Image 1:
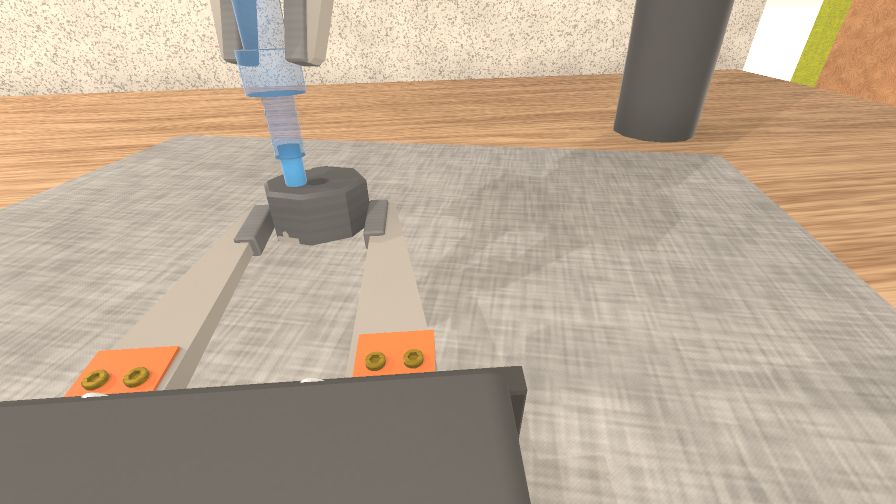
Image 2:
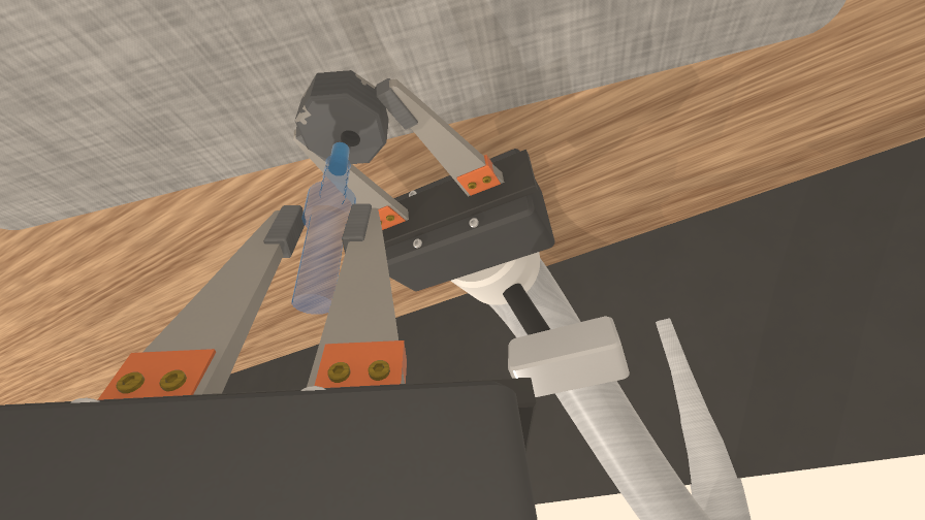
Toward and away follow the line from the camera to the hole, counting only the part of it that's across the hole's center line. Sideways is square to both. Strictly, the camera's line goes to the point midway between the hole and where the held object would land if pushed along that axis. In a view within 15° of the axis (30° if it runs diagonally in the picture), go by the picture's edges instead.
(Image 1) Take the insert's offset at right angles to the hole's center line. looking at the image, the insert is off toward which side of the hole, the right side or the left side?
the left side
